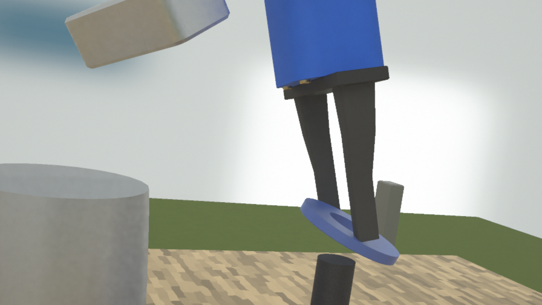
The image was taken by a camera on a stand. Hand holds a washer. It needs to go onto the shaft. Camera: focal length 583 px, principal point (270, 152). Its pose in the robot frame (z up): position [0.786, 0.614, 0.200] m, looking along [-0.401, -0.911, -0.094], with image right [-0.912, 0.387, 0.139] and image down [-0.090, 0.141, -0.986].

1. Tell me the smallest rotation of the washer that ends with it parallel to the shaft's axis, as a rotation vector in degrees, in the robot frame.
[11, 18, 0]
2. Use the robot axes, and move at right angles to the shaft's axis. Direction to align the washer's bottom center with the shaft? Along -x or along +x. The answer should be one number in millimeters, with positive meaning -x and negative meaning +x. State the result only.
-5
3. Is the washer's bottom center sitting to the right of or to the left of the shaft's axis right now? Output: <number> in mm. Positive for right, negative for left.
+3
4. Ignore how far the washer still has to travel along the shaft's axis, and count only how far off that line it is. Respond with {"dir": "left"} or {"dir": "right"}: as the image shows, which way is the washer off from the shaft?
{"dir": "right"}
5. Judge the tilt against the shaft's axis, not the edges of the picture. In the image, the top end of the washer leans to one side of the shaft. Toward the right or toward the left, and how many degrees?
Toward the right, 21°
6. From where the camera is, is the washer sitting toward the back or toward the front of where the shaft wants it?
back
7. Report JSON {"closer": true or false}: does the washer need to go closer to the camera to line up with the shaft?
{"closer": true}
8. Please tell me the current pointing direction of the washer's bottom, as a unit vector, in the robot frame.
[0.31, -0.19, -0.93]
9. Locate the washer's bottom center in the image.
(346, 234)
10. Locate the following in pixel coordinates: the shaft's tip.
(336, 259)
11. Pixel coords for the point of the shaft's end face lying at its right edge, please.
(355, 262)
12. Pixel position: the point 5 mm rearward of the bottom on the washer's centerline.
(351, 226)
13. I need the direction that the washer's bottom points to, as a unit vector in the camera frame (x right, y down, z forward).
[-0.48, 0.86, 0.13]
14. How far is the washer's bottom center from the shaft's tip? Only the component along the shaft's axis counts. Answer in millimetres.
12 mm
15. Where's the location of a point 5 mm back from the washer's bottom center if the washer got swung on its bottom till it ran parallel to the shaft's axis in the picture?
(348, 225)
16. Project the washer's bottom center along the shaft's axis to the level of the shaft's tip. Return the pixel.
(343, 258)
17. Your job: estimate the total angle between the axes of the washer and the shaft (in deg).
21
